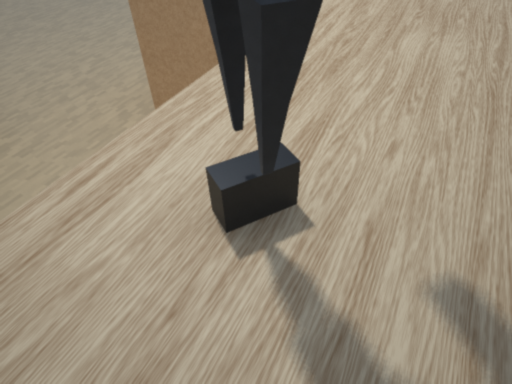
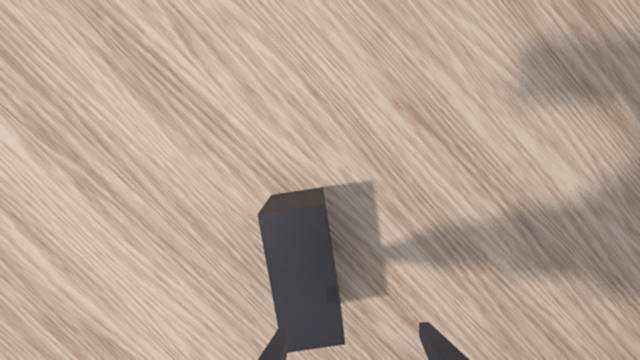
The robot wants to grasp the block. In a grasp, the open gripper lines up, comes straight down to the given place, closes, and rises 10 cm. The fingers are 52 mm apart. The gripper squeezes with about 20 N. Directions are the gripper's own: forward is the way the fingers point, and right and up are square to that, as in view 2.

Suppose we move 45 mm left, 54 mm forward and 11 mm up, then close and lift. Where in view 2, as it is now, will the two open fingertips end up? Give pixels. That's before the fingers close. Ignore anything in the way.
(212, 263) and (309, 259)

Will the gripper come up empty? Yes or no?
Yes
